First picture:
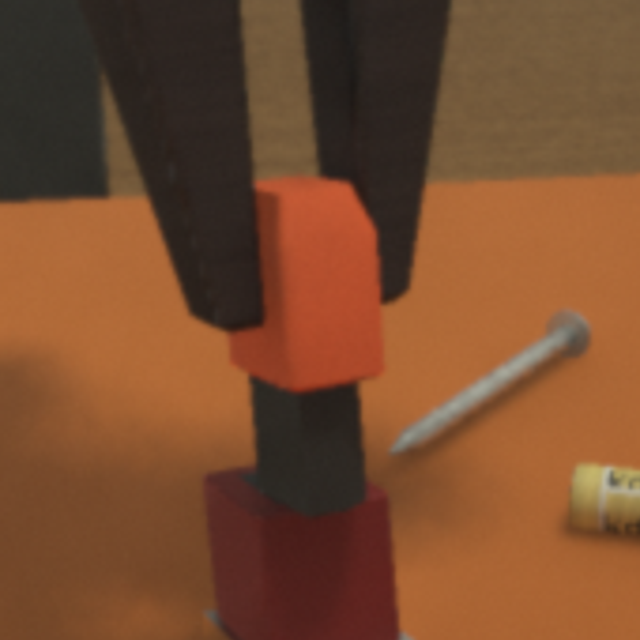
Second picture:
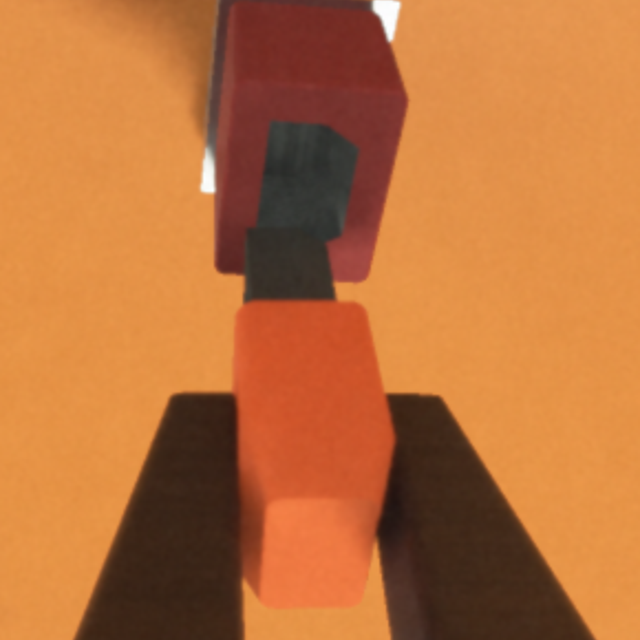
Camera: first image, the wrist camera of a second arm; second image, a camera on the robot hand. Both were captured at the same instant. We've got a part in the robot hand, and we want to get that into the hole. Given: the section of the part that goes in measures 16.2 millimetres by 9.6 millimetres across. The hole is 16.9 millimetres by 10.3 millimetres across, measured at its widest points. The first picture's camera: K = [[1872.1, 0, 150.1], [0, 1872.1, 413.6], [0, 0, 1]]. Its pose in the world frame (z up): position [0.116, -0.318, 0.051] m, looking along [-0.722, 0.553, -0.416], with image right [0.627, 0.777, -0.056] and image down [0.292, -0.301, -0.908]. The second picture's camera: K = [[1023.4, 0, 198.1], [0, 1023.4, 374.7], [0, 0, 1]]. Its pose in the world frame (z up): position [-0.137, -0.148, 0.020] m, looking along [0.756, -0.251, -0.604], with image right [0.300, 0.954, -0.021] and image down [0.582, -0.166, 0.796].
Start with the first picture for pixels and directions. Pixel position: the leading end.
(316, 498)
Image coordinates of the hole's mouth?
(291, 482)
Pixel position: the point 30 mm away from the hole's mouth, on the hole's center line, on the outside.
(270, 270)
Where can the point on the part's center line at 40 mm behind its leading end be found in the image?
(292, 198)
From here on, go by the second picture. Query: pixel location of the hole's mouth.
(305, 190)
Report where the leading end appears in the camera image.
(283, 282)
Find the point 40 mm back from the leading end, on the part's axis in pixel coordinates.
(314, 541)
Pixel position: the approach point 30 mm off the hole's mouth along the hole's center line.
(329, 363)
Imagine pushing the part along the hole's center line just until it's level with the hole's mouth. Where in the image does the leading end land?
(282, 277)
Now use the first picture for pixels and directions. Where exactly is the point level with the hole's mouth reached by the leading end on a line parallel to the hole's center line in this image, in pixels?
(316, 506)
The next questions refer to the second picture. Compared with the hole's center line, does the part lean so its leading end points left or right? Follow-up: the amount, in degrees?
Left, 1°
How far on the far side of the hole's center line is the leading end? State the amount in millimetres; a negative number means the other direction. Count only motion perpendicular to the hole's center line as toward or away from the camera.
11.7
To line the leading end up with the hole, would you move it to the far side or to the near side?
Near side
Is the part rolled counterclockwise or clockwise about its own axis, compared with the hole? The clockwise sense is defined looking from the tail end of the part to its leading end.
Counterclockwise
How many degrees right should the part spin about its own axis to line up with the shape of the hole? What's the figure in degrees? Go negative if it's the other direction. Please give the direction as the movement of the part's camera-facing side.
4
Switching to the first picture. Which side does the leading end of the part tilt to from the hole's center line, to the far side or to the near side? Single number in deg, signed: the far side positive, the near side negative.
0
